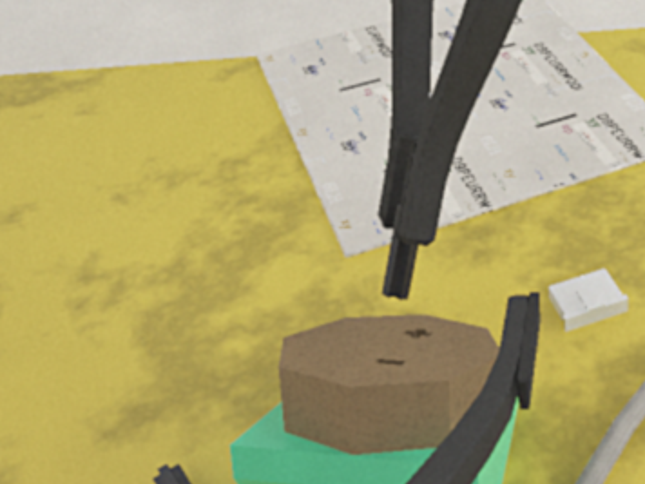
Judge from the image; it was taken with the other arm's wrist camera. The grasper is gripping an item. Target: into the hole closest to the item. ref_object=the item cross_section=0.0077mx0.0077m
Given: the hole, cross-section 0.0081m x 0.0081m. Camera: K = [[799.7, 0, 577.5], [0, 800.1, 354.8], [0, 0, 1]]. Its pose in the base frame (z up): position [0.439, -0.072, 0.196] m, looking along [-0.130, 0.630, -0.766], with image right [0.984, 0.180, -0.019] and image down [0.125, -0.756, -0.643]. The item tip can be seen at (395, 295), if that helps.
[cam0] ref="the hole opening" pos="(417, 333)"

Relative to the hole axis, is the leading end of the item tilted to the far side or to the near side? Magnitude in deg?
far side, 3°
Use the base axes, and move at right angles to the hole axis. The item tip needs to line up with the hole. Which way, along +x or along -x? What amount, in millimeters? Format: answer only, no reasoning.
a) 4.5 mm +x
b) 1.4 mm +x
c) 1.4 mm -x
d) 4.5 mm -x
a
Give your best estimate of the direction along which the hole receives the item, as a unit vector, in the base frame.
[0.03, -0.51, -0.86]
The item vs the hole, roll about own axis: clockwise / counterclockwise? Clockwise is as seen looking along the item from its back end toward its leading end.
clockwise
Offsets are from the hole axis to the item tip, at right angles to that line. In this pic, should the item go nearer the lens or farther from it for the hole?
Farther
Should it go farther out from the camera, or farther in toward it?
Farther out from the camera, 2.8 mm.
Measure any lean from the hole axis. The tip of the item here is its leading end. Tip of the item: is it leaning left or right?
Left.
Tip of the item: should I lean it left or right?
Right.
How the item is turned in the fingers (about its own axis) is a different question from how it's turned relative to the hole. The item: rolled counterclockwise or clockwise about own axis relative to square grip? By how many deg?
Can't tell exactly from this view: probably between 5° clockwise and 25° counterclockwise. A closer look or another angle would help.
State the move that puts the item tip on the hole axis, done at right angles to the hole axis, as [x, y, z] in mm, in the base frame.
[4.5, 4.2, -2.3]
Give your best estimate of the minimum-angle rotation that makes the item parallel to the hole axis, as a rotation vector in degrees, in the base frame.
[2, -10, 6]
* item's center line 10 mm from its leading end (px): (401, 261)
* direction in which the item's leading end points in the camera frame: [-0.25, 0.91, 0.33]
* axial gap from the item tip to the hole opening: 12.0 mm
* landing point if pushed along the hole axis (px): (396, 336)
